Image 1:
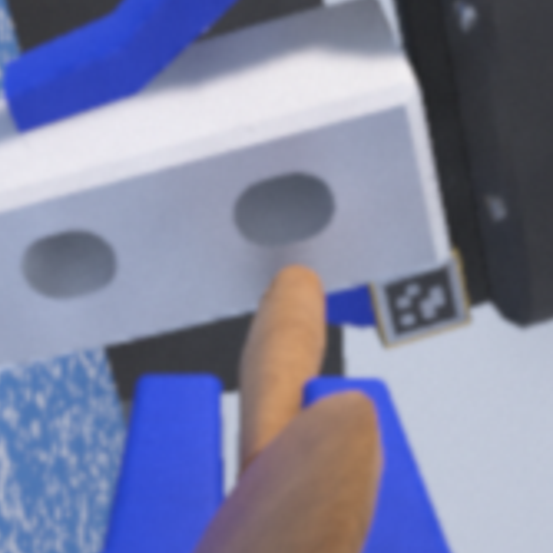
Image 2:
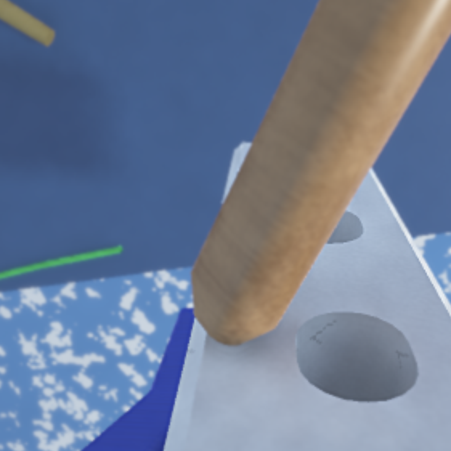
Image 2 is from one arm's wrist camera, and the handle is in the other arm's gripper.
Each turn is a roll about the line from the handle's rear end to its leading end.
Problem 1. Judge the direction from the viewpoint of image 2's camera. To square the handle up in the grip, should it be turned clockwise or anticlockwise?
anticlockwise
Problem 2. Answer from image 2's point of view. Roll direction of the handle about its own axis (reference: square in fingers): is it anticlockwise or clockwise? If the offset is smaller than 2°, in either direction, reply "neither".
clockwise
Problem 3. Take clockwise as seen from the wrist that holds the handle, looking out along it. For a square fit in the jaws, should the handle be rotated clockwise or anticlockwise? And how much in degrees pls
33° anticlockwise
